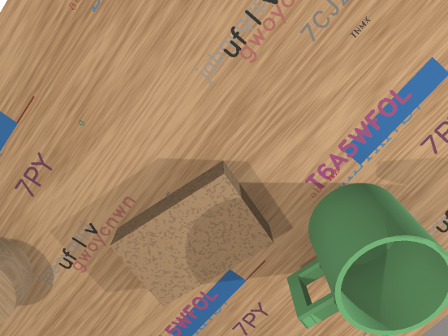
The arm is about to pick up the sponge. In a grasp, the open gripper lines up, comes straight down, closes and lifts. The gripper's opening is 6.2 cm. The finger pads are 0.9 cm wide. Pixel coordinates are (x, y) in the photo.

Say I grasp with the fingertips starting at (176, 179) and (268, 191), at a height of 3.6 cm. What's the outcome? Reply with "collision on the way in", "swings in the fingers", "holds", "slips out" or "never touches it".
never touches it
